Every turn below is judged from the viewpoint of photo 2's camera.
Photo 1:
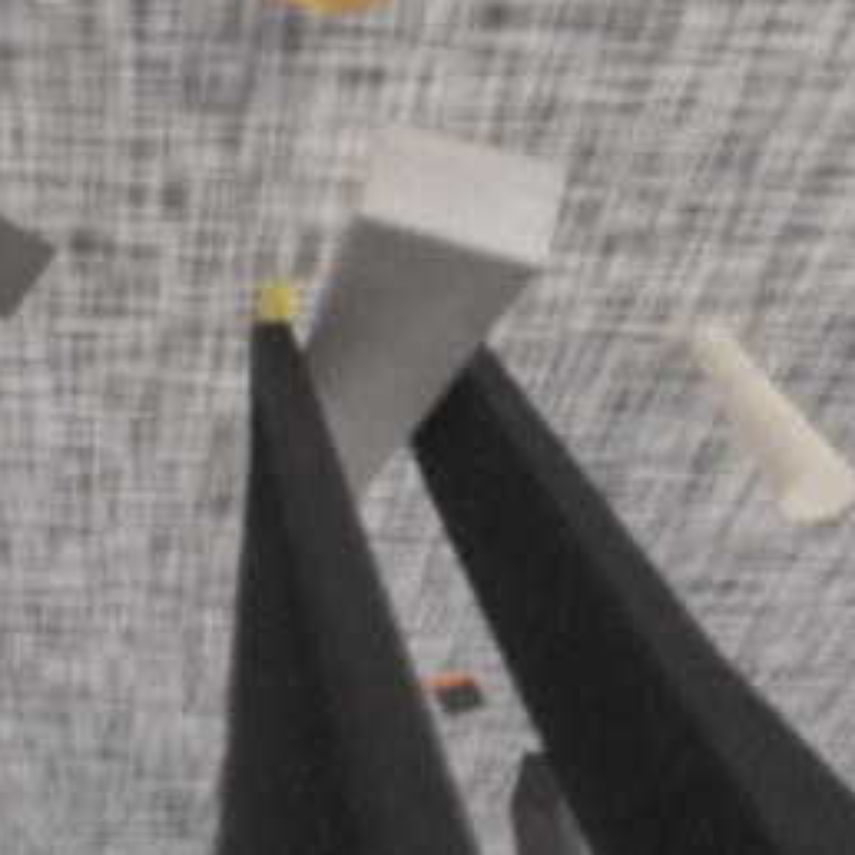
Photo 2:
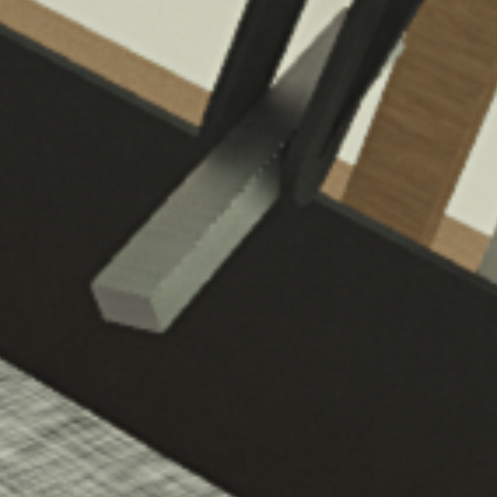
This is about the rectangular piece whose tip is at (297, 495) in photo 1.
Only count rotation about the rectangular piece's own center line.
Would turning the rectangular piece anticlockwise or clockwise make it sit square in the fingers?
Clockwise
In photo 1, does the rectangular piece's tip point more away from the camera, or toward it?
Away
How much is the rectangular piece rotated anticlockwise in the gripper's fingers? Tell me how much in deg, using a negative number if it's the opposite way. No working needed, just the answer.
21
